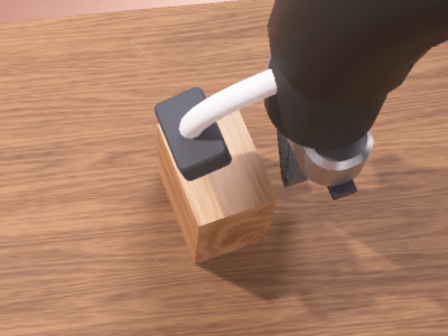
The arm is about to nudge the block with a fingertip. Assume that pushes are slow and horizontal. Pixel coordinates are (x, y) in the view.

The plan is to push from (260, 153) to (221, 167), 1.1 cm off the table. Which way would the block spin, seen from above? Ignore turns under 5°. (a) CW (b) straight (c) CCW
c
